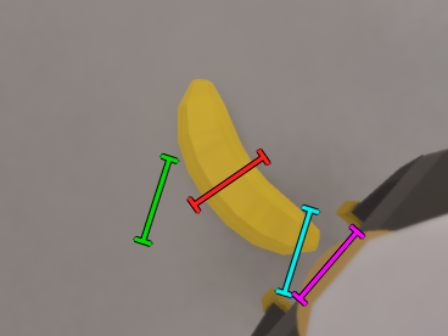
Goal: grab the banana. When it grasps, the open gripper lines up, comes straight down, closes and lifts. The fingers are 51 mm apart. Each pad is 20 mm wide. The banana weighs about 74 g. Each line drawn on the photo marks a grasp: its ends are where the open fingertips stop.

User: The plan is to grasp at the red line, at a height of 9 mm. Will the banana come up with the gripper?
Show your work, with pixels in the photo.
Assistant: Open fingertips: (194, 204) and (263, 157)
Way in: clear.
The fingers overlap it by 22 mm from their tips.
Width at the pads: 36 mm
Once gripped, the pads press on it head-on.
Weight: about 74 g
Center of mass: (235, 177), 5 mm horizontally from the middle of where it's gripped
The pads can hold that.
Answer: Yes
